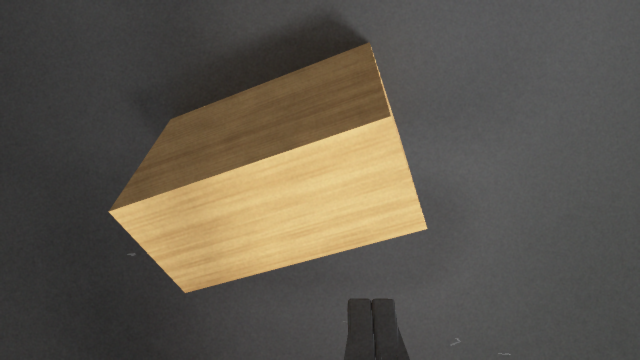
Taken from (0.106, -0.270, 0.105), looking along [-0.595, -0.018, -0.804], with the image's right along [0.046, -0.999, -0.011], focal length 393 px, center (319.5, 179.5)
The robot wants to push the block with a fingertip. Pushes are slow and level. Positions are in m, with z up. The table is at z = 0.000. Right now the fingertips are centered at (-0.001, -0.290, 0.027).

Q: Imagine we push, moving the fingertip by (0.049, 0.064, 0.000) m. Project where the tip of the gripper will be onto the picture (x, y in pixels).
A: (138, 174)

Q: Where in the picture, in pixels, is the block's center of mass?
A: (279, 165)

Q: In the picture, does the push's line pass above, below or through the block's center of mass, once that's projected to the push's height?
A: Below it

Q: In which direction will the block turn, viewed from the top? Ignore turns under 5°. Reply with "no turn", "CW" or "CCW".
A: CW
